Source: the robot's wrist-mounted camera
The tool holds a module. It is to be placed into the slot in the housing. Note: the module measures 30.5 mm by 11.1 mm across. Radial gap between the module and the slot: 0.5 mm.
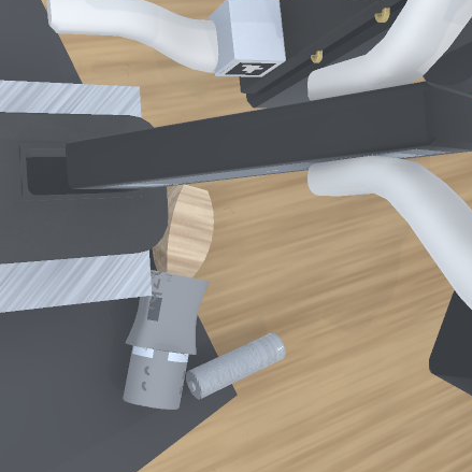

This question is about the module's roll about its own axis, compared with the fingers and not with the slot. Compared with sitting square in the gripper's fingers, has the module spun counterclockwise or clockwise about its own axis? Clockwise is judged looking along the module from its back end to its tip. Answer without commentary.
counterclockwise
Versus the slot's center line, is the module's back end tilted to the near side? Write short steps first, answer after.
Tip at (109,166)
50 mm back along its center line: (281,142)
If it were straight, that would be at (206,146)
The difference has a component of 85.7 px to the far side
At about 4.14 px/mm, that's 85.7 / 4.14 = 20.7 mm
Its back end leans asin(20.7 / 50) = 24° that way, so its tip points to the near side
Answer: no
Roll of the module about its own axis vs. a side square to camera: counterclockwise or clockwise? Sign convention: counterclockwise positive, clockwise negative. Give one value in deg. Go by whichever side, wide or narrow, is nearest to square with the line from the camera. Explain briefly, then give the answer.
Across its tip, its midline runs from (108,148) to (111,184)
Square to the camera, that would run from (106,149) to (112,184)
So it's rolled about 6° clockwise
Answer: -6
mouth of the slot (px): (85,170)
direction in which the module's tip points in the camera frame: [-0.84, 0.05, 0.54]
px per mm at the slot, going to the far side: 3.6
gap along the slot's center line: 17.2 mm
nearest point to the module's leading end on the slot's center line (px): (109,165)
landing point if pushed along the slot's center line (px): (85,172)
